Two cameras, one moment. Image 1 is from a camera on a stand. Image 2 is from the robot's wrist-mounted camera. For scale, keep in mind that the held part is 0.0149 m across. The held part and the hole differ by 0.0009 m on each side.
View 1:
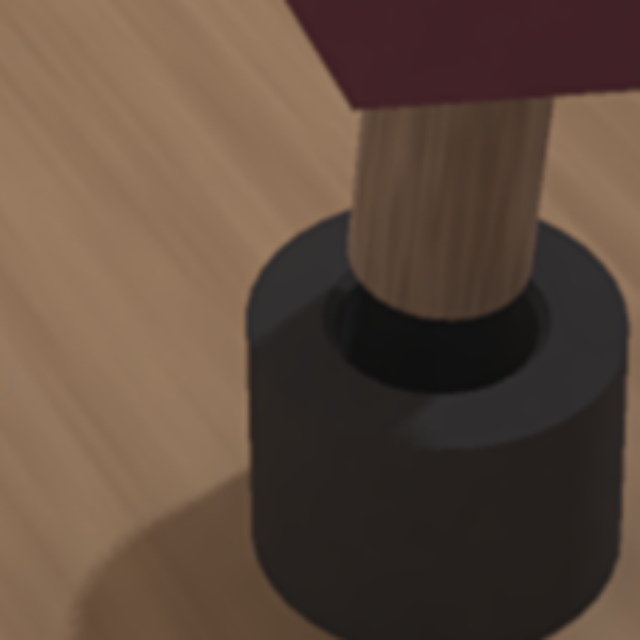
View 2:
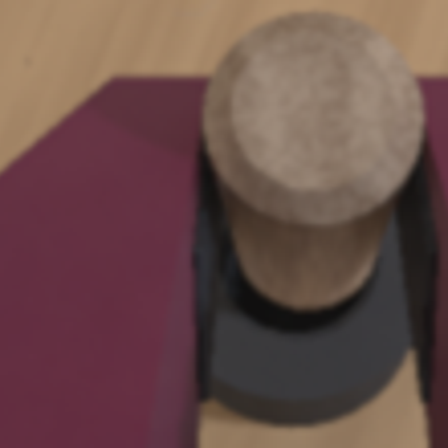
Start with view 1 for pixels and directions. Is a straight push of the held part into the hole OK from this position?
Not yet. Swing the held part's top 5° left and 4° away from the camera, pivoting on its tip. Shift the held part 1.7 mm toward the camera. Then slide it straight in.
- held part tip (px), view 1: (437, 270)
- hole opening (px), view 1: (436, 317)
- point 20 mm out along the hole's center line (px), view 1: (437, 122)
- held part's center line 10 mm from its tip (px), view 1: (448, 180)
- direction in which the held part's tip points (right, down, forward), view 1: [-0.02, 0.81, 0.59]
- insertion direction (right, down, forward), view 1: [0.05, 0.86, 0.52]
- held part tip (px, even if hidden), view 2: (307, 239)
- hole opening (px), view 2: (294, 257)
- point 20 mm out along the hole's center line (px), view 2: (295, 206)
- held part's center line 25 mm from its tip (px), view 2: (309, 199)
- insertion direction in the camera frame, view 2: [0.00, 0.31, 0.95]
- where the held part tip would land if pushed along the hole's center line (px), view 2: (306, 248)
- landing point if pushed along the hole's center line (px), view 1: (437, 304)
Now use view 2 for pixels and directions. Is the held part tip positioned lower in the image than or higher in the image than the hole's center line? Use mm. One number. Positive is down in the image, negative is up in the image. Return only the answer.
-1.0
